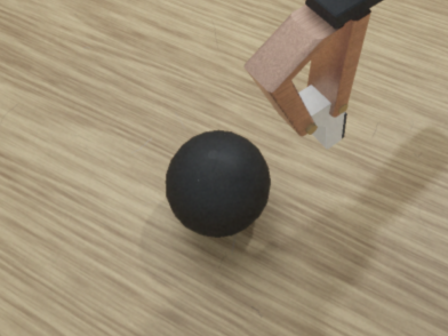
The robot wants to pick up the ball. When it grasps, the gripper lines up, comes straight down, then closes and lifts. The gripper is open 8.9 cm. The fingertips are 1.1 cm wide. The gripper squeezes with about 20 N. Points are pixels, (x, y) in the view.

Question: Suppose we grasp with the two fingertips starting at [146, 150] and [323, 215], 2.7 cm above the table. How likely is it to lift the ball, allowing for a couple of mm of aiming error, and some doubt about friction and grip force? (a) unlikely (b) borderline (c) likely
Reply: c
